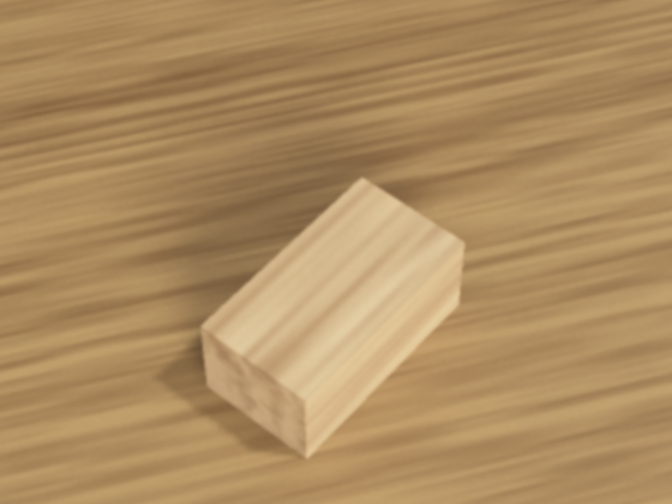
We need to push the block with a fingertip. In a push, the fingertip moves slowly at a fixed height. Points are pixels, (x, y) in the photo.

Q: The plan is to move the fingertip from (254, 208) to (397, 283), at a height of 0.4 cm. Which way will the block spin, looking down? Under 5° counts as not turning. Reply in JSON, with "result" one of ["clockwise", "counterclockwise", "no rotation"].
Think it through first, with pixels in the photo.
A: In the photo, it goes mostly right.
The center of mass is at (334, 314). Projected to the push's height, it's at (335, 331).
The push's line passes above the center of mass.
Pushing right, above the center of mass, turns it clockwise.
Answer: {"result": "clockwise"}
